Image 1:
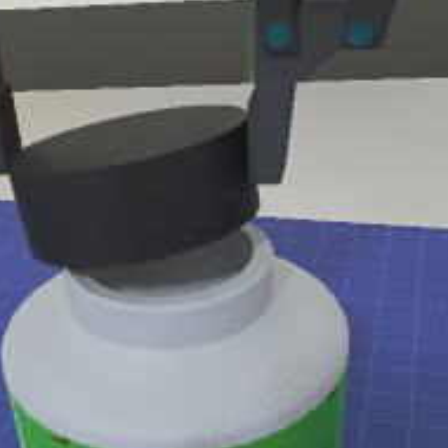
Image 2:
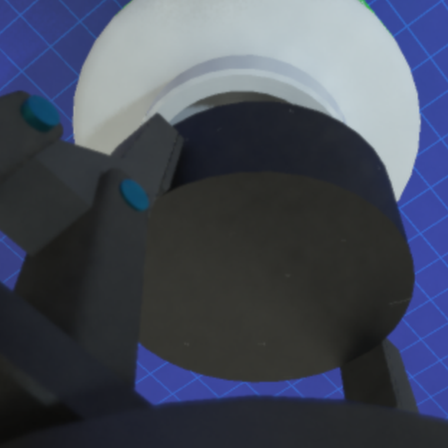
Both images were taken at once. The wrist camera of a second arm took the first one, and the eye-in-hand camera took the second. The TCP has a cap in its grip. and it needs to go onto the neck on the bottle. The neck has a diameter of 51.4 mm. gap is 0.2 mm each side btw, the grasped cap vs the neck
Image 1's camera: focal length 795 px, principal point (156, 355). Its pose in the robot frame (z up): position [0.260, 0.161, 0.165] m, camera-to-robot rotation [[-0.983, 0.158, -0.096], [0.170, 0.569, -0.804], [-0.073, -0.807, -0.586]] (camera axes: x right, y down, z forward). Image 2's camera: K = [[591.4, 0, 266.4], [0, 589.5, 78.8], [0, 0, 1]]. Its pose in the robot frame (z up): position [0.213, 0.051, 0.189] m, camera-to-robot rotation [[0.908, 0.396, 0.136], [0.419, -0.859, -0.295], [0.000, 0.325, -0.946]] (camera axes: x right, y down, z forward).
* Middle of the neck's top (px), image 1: (167, 251)
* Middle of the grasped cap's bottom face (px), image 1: (143, 223)
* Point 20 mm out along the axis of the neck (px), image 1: (161, 174)
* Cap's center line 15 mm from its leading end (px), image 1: (131, 161)
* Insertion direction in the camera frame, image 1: [0.07, 0.81, 0.59]
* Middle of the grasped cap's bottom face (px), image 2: (260, 210)
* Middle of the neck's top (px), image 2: (243, 179)
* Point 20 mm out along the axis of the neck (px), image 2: (239, 229)
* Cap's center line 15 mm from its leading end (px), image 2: (260, 265)
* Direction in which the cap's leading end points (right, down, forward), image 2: [-0.01, -0.51, 0.86]
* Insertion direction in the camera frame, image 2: [0.00, -0.33, 0.95]
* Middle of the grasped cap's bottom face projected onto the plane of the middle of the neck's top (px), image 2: (260, 192)
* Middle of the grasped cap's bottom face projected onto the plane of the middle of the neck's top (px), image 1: (146, 251)

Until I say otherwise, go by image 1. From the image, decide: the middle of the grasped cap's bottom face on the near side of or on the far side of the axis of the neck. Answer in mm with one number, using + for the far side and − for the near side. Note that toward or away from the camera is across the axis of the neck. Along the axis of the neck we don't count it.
0.8

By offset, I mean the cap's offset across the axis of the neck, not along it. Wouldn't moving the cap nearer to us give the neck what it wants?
Yes

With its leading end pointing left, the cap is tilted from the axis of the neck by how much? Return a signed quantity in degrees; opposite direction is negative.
-7

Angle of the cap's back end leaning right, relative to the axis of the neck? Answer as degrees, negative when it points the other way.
-7

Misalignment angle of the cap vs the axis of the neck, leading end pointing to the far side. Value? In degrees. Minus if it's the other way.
-10

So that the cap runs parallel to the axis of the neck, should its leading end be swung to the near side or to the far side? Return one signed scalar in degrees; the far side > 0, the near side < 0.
10
